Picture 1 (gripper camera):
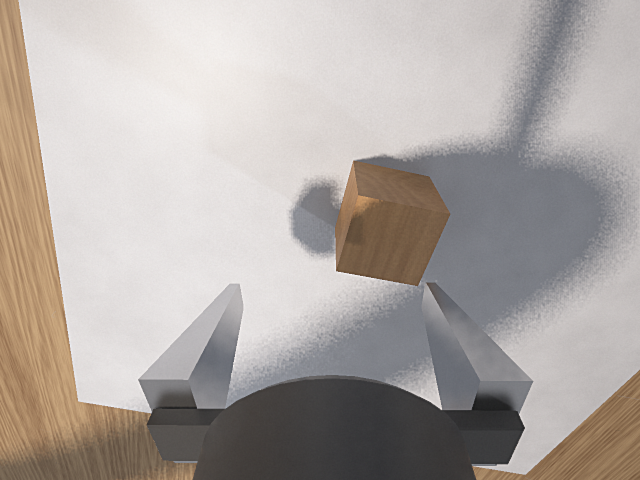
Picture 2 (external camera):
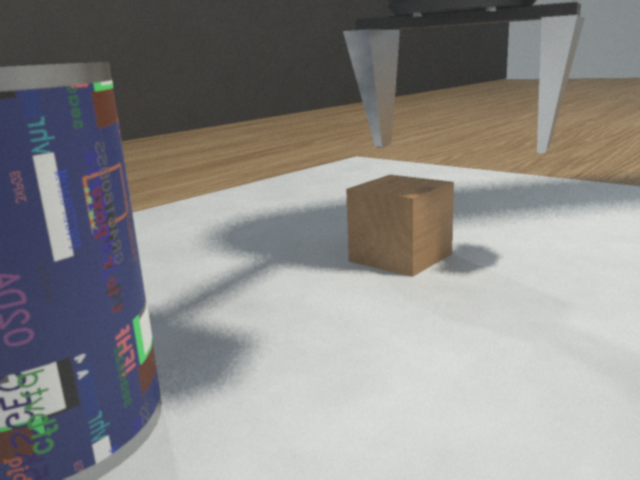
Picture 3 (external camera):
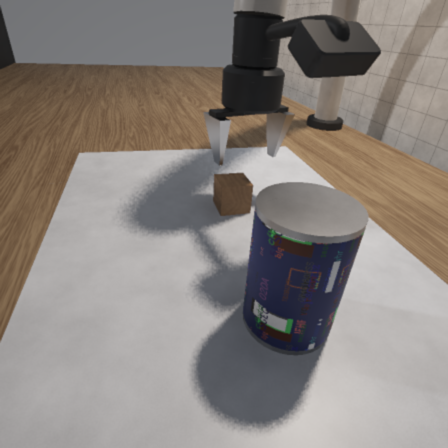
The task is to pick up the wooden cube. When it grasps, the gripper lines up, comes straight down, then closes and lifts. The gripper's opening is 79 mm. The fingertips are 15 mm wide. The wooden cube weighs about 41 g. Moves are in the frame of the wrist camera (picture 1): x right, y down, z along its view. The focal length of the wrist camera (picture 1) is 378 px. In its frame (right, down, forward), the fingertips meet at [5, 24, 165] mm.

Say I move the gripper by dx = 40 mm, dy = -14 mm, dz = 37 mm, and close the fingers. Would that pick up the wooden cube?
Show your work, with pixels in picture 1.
Open fingertips: [330, 259] and [480, 258]
Their height above the table: 19 mm
Way in: clear.
The fingers overlap it by 22 mm from their tips.
Width at the pads: 40 mm
Once gripped, the pads press on it head-on.
Weight: about 41 g
Center of mass: [384, 221], 20 mm horizontally from the middle of where it's gripped
The pads can hold that.
Answer: Yes

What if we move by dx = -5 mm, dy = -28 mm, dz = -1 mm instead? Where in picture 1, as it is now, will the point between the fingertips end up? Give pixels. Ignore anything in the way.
[319, 229]
